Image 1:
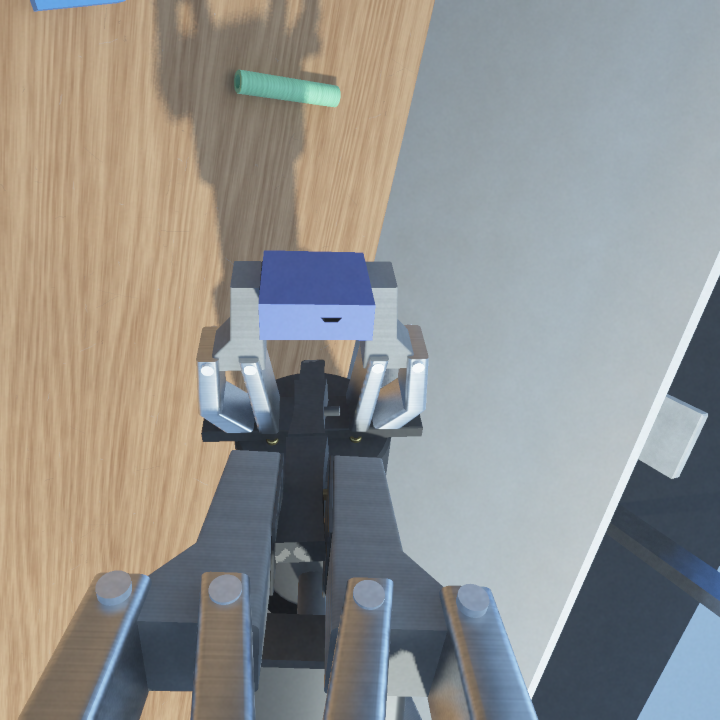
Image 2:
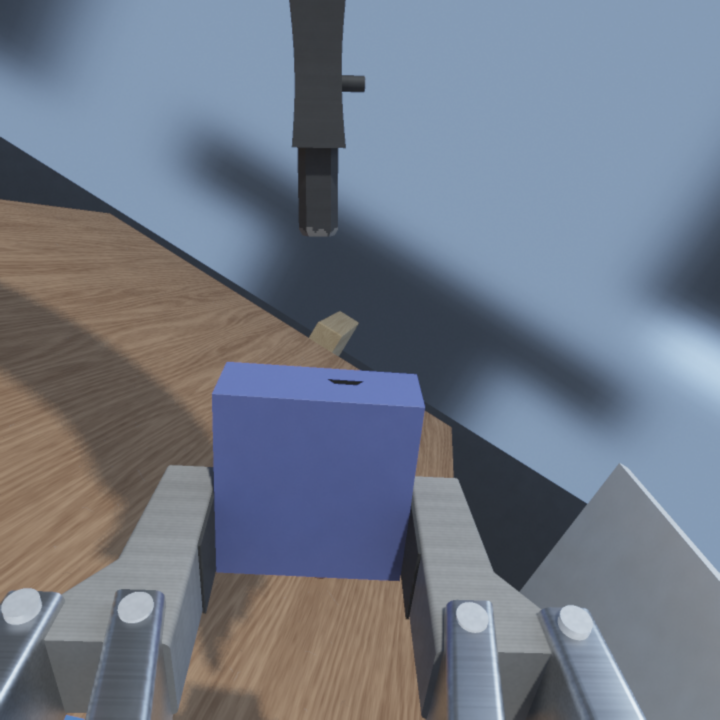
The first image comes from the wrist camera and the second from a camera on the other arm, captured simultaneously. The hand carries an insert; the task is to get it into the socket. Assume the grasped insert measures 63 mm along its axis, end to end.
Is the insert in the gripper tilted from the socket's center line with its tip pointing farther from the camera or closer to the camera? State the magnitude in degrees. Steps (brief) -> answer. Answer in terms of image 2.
Tip at x=318, y=236
30 mm back along its center line: x=317, y=22
If it were straight, that would be at x=330, y=21
The difference has a component of 1.5 px farther from the camera
At about 0.92 px/mm, that's 1.5 / 0.92 = 1.6 mm
Its rear end leans asin(1.6 / 30) = 3° that way, so its tip points closer to the camera
So: 3° closer
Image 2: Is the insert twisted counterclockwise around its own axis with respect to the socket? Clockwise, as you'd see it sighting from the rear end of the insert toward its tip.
yes
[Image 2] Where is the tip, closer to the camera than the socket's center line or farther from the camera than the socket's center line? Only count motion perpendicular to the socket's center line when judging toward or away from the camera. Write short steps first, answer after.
Image 2: tip at x=318, y=236, socket at x=345, y=382
Image 1: tip at x=313, y=362, socket at x=331, y=320
Let g be the gap along the axis, d the offset away from image 2's camera, and s the offset to the right in image 2
s ≈ -6.1 mm
In image 2 it looks 23.0 mm out along the axis: 0.9 g + 0.44 d + 0.01 s = 23.0
In image 1 it looks 10.6 mm out along the axis: 0.51 g - 0.85 d + 0.1 s = 10.6
Solving: g = 24.8 mm, d = 1.7 mm
So: farther
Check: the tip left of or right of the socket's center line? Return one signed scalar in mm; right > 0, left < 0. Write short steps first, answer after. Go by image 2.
Tip at x=318, y=236, socket at x=345, y=382
Gap along the axis ≈ 24.9 mm
Pushed straight in, it lands at x=311, y=375
Its miss has a component of 34.6 px left
Scale that way ≈ 5.67 px/mm
Offset = 34.6 / 5.67 = 6.1 mm
So: -6.1
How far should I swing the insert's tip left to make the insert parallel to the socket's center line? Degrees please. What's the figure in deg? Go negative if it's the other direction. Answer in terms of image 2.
+4
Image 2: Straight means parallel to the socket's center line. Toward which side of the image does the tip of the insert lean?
Right
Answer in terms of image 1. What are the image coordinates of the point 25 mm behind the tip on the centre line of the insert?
x=309, y=419
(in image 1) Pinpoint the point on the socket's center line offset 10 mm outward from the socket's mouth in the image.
x=333, y=337
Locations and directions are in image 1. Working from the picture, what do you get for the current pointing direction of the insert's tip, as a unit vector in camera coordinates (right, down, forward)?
[-0.03, -0.52, 0.85]
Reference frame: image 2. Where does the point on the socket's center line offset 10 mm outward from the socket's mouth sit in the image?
x=349, y=329
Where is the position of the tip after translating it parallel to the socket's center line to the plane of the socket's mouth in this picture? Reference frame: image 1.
x=311, y=314
